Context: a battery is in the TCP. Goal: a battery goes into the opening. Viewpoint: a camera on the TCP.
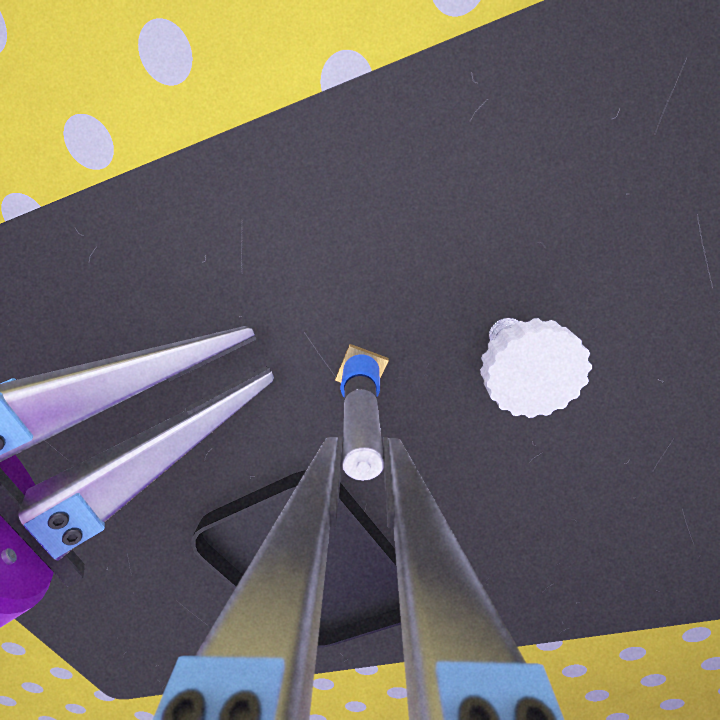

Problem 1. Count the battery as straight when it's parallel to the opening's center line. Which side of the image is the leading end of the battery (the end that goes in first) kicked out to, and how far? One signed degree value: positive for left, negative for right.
3.3°
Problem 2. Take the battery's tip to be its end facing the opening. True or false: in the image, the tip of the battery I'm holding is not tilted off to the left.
False
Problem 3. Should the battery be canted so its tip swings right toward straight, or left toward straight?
Right
